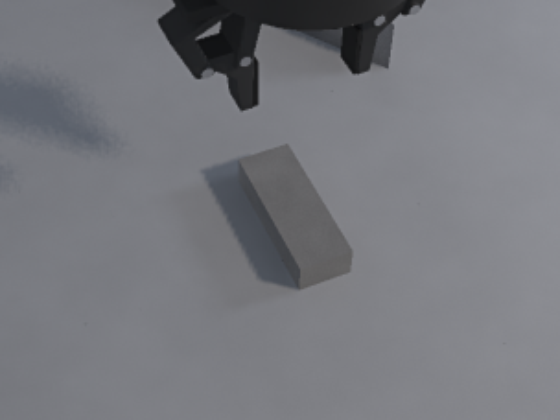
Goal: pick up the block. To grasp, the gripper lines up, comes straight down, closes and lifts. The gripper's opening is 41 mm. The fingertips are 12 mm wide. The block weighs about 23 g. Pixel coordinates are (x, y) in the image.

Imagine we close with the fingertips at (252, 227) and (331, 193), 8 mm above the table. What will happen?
It's held firmly, and lifts cleanly.
